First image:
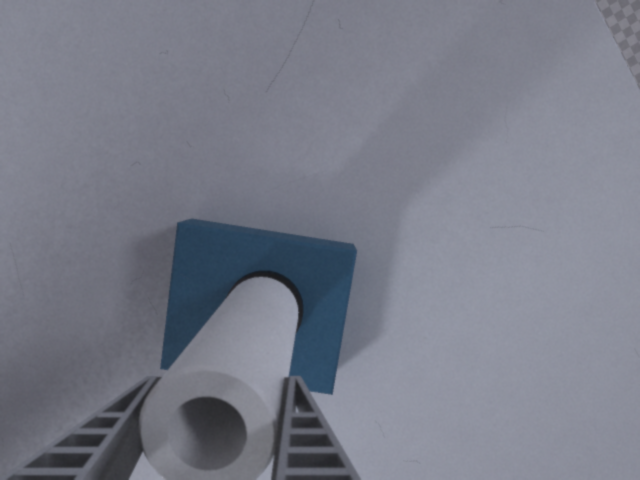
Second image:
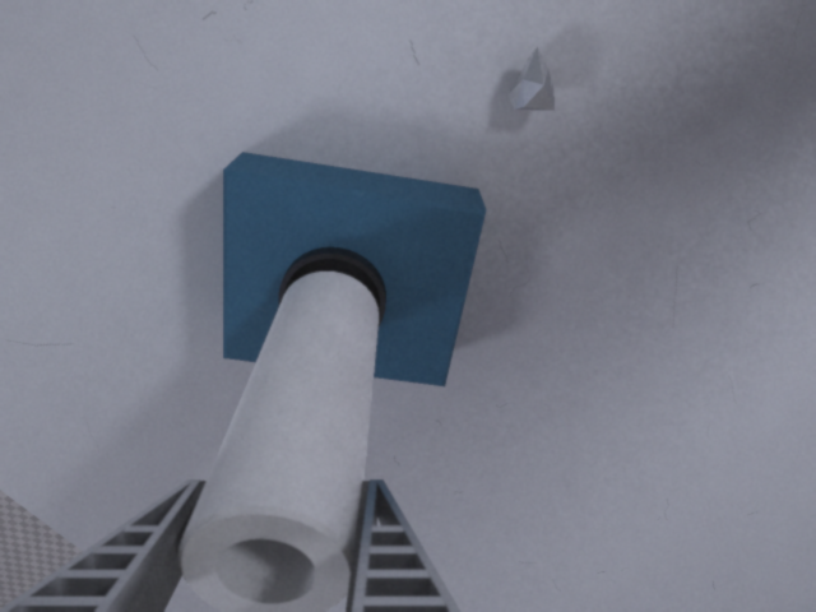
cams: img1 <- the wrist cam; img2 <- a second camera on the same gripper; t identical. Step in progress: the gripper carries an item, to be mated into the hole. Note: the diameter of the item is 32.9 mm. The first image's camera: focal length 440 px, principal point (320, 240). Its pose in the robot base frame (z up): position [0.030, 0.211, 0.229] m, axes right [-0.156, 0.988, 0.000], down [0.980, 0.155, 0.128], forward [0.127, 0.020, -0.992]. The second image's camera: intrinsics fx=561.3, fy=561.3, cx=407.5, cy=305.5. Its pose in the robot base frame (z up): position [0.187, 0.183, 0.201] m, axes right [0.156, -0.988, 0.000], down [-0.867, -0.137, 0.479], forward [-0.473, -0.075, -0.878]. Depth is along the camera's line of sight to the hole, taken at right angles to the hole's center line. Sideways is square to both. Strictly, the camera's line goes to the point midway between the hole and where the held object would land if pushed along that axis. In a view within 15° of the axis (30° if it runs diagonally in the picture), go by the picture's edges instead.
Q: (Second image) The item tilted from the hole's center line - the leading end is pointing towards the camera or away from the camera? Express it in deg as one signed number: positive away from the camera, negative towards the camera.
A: 0
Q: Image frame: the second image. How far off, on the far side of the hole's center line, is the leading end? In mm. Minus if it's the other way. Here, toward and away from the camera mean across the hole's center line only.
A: +1.4
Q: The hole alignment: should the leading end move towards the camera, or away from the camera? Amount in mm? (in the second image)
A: Towards, 1.4 mm
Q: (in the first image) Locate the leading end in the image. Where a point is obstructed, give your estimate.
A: (261, 312)
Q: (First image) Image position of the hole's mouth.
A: (263, 311)
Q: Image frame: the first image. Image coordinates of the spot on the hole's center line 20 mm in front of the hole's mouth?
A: (257, 325)
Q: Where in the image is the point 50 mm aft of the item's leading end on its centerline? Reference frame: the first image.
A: (242, 356)
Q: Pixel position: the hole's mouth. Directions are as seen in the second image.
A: (332, 302)
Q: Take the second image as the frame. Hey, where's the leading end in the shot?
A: (329, 315)
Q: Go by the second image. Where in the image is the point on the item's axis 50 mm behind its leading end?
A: (306, 411)
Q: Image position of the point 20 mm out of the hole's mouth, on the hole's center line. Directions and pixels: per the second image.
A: (324, 333)
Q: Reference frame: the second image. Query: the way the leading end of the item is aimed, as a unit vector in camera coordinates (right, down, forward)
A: [0.00, -0.48, 0.88]
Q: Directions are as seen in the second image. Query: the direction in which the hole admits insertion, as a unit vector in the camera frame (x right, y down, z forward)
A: [0.00, -0.48, 0.88]
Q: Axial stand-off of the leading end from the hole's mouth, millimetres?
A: 6.6 mm
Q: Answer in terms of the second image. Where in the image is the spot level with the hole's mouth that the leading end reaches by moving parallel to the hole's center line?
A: (332, 306)
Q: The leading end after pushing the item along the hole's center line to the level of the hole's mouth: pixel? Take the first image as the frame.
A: (263, 308)
